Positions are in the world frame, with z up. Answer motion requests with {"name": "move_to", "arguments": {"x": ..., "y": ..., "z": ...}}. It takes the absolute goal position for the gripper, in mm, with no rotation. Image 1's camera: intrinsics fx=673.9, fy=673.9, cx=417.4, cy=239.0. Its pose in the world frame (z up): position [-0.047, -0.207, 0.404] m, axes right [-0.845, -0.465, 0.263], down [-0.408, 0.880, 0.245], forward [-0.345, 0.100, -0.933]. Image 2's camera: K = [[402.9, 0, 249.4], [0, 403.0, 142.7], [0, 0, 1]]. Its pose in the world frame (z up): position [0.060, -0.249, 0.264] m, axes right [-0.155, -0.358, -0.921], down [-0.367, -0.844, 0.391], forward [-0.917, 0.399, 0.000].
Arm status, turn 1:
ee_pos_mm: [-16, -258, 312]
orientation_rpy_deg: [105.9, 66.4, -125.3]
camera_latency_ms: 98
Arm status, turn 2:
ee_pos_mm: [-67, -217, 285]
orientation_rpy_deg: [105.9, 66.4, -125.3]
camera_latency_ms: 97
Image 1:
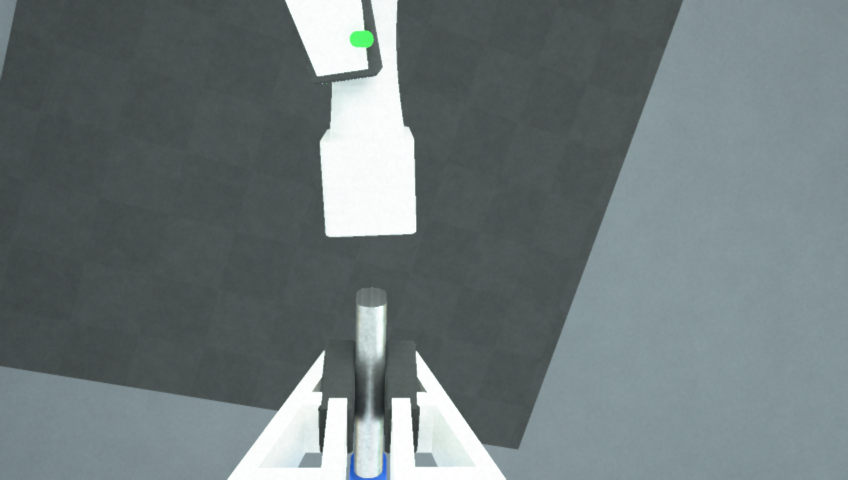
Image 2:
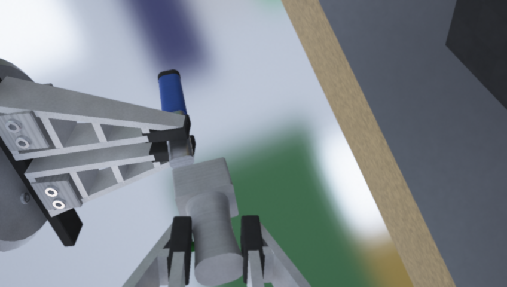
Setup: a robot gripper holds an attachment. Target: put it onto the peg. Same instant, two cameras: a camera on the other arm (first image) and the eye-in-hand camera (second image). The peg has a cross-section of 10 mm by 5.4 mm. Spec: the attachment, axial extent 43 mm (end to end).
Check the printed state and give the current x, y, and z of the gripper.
[-67, -217, 285]
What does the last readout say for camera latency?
97 ms
